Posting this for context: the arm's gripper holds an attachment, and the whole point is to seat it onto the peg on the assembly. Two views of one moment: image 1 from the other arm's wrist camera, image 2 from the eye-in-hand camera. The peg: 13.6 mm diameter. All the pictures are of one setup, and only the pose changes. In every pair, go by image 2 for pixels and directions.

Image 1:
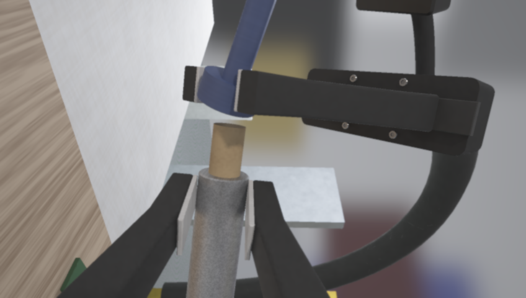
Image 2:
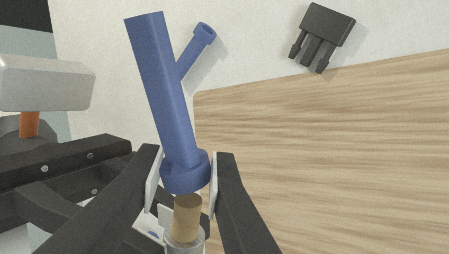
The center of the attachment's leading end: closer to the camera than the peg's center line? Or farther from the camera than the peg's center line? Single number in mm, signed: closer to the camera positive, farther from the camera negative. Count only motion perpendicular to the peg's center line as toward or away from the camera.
-4

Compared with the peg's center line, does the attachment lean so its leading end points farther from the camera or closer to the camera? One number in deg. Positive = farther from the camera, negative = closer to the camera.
1

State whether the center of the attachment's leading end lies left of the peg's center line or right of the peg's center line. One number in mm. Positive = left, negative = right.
1
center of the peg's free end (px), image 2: (188, 199)
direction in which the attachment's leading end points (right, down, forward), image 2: [0.18, 0.90, 0.38]

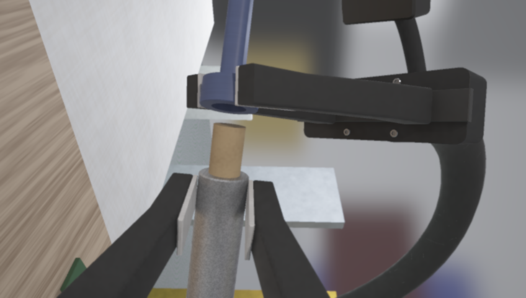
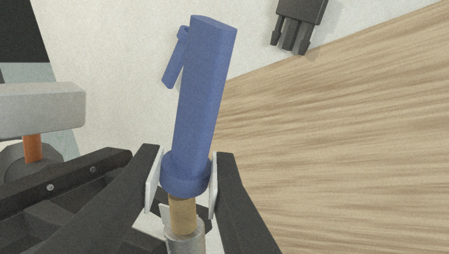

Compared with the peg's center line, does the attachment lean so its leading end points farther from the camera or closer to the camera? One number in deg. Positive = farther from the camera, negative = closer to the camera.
12

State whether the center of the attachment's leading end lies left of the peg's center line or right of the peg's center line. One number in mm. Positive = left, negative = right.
-2
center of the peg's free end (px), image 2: (181, 192)
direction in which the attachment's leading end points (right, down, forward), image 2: [-0.21, 0.84, 0.50]

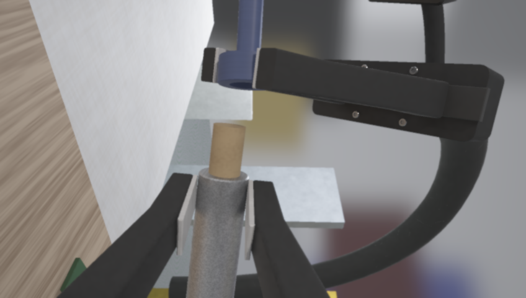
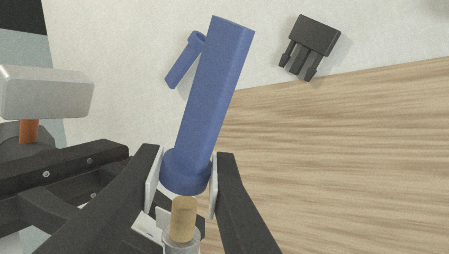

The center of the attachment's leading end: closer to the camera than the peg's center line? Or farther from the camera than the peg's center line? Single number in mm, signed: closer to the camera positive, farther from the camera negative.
5

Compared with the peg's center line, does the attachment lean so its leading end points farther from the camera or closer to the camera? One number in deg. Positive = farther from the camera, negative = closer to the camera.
4

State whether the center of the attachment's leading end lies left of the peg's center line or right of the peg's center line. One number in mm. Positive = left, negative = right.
2
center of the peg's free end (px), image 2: (185, 202)
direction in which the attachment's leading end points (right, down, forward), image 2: [-0.31, 0.87, 0.39]
